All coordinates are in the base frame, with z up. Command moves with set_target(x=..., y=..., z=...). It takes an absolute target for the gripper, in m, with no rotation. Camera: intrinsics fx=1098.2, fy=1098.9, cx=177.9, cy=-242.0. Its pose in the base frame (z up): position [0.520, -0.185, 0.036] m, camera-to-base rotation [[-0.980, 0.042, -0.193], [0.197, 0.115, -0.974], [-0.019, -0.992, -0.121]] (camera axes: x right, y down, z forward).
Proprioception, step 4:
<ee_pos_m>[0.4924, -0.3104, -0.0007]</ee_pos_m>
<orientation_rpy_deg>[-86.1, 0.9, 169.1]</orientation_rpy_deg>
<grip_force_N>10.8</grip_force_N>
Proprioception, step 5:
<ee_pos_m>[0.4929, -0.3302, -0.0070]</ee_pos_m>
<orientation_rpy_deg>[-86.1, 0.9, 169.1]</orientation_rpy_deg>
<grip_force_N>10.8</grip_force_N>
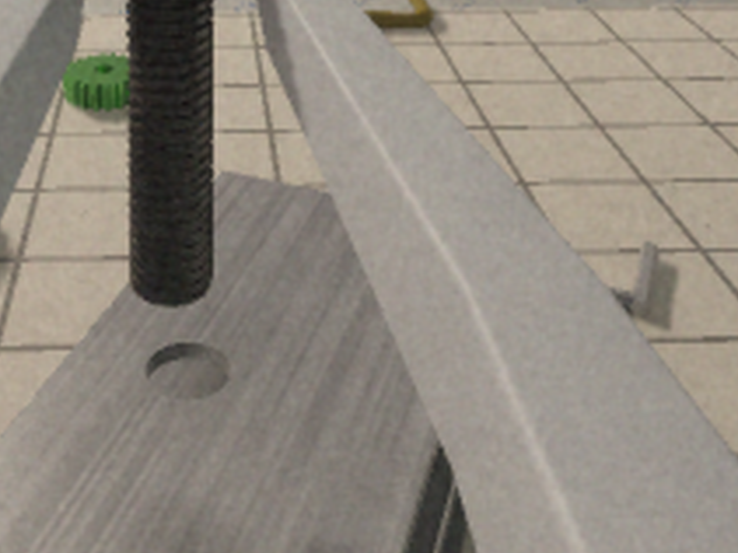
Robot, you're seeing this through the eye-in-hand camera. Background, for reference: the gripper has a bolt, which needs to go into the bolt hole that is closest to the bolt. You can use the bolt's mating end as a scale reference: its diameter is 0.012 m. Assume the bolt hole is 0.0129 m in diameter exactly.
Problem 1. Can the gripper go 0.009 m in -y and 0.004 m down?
set_target(x=0.4929, y=-0.3392, z=-0.0110)
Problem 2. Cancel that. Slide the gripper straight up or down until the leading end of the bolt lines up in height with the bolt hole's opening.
set_target(x=0.4929, y=-0.3302, z=-0.0272)
